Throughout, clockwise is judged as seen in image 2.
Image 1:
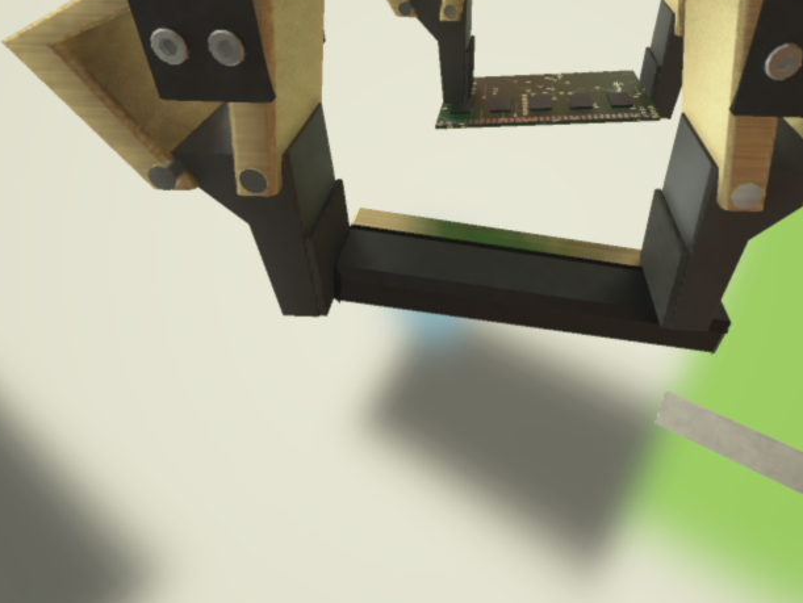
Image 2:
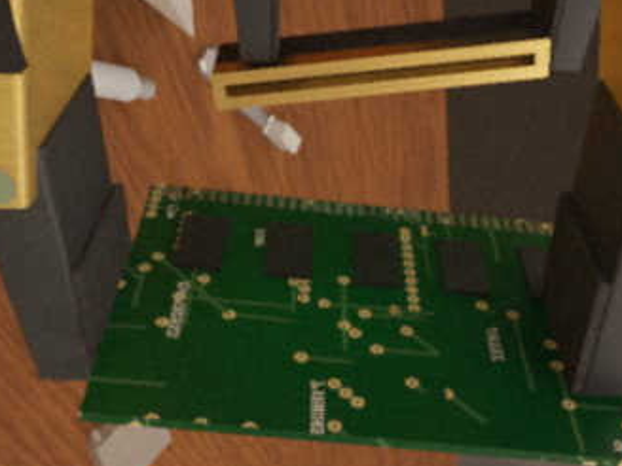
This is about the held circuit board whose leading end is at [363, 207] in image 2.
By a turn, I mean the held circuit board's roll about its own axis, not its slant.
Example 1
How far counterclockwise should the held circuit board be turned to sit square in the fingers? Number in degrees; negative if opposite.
6
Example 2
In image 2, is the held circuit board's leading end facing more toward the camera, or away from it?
away
